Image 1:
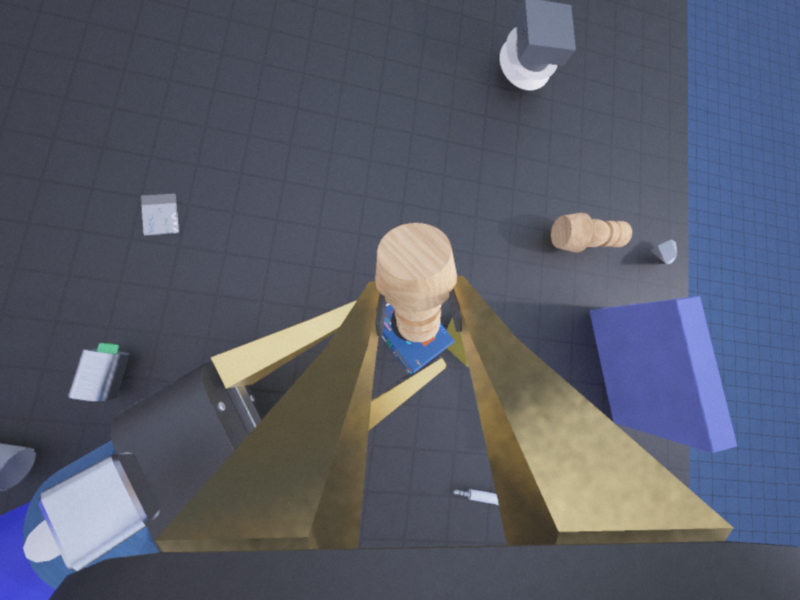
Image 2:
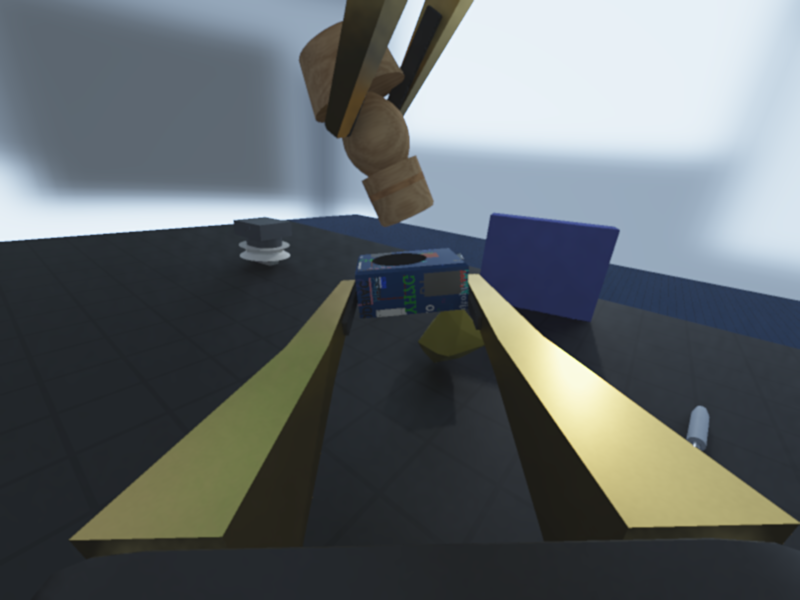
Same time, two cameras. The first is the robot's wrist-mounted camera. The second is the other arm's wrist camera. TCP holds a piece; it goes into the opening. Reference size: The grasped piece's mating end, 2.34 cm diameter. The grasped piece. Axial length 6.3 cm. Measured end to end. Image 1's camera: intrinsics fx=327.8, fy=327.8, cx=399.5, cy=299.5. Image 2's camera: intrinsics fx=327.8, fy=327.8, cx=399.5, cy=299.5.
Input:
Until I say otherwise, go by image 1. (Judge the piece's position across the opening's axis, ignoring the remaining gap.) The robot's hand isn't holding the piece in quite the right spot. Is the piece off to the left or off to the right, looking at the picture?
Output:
It's off to the right.

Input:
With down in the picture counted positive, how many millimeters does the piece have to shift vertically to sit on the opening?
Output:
-4.3 mm

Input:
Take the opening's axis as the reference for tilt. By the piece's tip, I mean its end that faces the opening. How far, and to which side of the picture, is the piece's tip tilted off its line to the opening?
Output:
11° to the right

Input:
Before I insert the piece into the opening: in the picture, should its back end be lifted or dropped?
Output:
Dropped

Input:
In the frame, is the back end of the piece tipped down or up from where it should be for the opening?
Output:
up

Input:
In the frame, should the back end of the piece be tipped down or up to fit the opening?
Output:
down
